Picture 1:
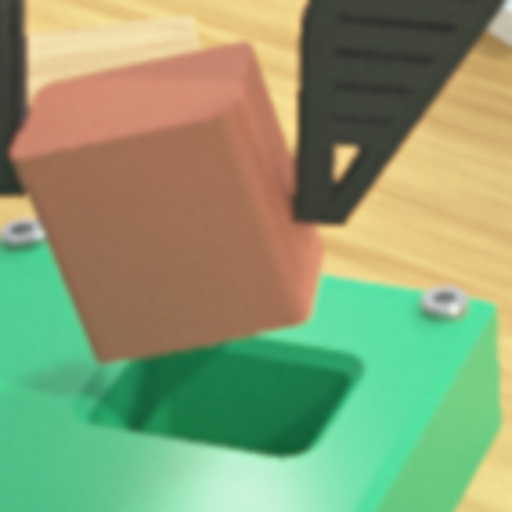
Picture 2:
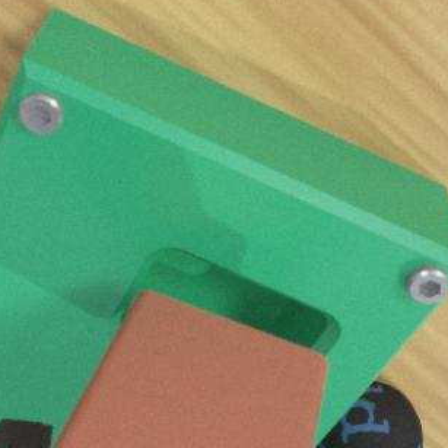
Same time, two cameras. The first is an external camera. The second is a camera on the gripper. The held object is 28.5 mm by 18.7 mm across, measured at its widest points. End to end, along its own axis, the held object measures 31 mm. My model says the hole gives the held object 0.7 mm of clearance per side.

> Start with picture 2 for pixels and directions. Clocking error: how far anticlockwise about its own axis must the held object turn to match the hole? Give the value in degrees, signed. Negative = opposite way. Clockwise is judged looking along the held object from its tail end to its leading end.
-15

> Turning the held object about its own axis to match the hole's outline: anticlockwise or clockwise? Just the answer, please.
Clockwise

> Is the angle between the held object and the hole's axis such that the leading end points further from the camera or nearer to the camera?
Further

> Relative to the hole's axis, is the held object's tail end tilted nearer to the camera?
Yes

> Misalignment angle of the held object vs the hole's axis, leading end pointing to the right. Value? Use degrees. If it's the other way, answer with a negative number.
13

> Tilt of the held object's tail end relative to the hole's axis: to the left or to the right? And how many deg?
Left, 13°
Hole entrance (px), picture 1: (219, 387)
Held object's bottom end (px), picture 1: (211, 303)
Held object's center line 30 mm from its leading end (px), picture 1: (134, 102)
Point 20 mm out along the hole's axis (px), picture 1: (206, 254)
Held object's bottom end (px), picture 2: (219, 367)
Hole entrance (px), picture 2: (221, 331)
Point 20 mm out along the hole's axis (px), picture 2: (217, 435)
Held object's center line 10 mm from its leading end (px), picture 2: (200, 418)
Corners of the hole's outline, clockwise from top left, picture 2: (163, 251), (336, 326), (273, 404), (112, 336)
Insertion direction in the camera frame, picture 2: [0.12, -0.46, 0.88]
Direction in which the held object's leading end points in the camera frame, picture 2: [0.34, -0.41, 0.85]
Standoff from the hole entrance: 11 mm
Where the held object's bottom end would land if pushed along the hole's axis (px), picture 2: (221, 316)
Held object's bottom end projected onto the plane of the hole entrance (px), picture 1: (218, 372)
